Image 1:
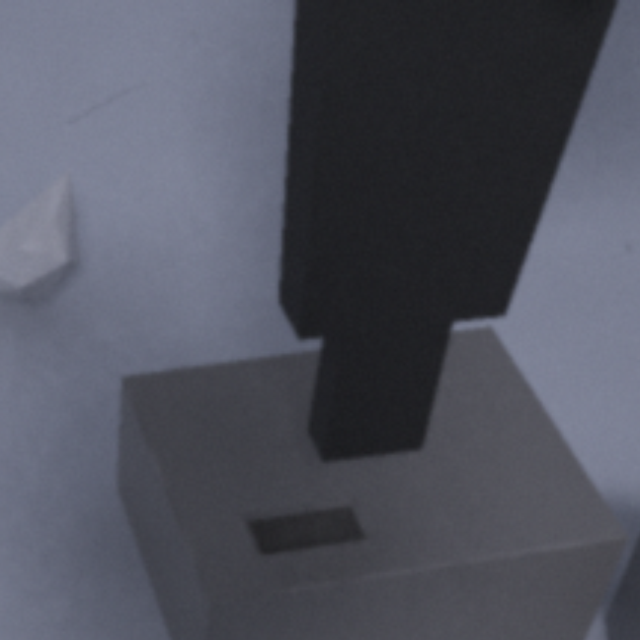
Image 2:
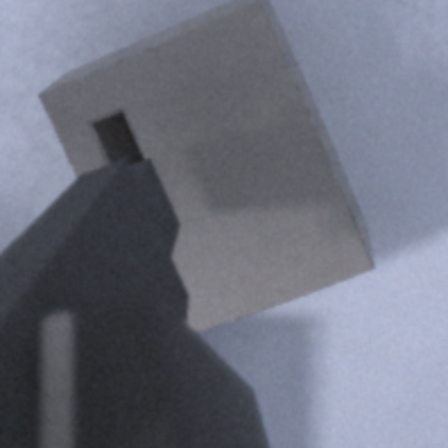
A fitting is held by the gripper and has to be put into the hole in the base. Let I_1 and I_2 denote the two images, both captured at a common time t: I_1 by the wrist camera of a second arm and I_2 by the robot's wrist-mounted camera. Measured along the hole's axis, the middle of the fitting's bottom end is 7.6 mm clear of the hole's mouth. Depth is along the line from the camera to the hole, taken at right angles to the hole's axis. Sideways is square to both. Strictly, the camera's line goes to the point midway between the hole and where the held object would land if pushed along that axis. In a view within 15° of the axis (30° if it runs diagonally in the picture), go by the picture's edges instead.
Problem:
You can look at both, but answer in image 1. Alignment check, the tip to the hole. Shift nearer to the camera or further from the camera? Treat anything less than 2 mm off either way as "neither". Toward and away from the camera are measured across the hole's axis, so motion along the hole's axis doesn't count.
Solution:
Nearer
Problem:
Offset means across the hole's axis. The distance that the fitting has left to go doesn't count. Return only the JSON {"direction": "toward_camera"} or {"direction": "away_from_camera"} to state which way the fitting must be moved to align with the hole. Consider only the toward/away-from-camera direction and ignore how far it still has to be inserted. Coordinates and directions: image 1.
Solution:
{"direction": "toward_camera"}
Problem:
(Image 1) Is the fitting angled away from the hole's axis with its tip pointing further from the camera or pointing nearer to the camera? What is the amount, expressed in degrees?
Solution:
2° nearer
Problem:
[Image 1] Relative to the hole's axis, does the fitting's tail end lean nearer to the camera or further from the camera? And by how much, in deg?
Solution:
2° further
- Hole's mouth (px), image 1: [307, 525]
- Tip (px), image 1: [363, 443]
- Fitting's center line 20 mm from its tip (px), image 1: [397, 281]
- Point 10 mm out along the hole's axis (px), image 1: [320, 457]
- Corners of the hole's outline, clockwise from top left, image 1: [247, 516], [351, 501], [367, 534], [262, 551]
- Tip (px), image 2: [151, 196]
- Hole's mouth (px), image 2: [121, 152]
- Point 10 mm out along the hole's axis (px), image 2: [108, 170]
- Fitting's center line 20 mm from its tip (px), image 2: [131, 245]
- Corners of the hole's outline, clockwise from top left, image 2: [91, 124], [121, 112], [152, 179], [121, 191]
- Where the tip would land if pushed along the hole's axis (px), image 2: [159, 180]
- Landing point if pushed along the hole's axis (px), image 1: [352, 495]
